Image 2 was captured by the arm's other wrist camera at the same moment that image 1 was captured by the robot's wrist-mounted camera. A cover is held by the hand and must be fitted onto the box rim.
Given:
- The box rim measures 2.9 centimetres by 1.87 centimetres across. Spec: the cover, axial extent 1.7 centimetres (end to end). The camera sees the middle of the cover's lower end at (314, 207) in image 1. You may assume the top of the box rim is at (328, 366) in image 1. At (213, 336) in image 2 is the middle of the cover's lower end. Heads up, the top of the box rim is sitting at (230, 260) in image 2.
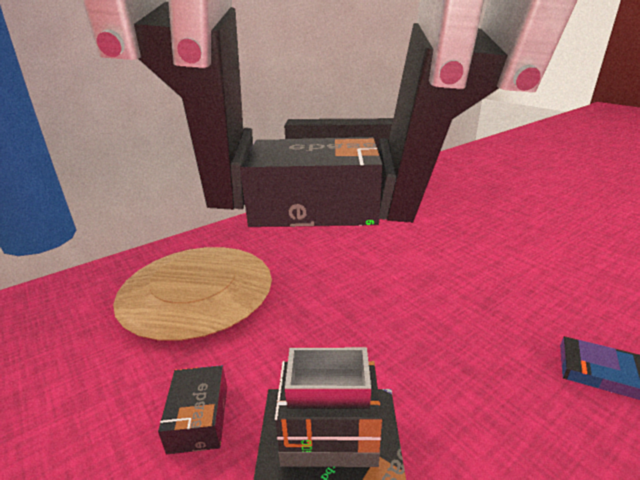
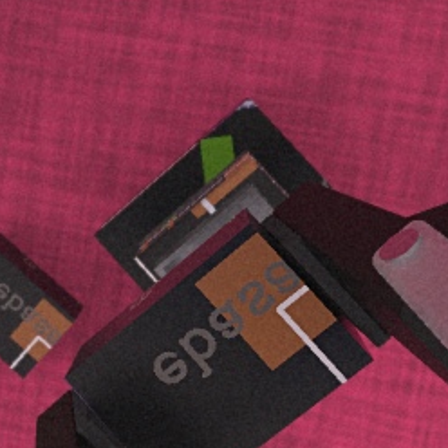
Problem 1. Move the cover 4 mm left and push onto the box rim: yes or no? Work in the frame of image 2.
No. That move goes the wrong way. Shift the cover 4 mm right. Then slide it straight on.
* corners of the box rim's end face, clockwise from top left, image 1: (289, 347), (366, 347), (371, 388), (284, 388)
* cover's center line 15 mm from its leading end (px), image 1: (312, 156)
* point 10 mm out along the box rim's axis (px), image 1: (327, 346)
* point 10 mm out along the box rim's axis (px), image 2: (231, 269)
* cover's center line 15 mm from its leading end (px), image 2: (212, 366)
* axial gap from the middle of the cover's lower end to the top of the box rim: 61 mm
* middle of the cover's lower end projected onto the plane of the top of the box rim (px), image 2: (212, 259)
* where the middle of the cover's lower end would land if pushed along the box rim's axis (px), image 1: (319, 361)
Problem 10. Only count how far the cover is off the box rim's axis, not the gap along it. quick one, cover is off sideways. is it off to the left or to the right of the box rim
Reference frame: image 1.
to the left
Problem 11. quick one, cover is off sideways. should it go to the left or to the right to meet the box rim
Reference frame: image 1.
to the right
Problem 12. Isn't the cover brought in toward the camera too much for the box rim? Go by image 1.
No
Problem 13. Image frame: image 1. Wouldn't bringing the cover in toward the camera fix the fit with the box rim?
Yes
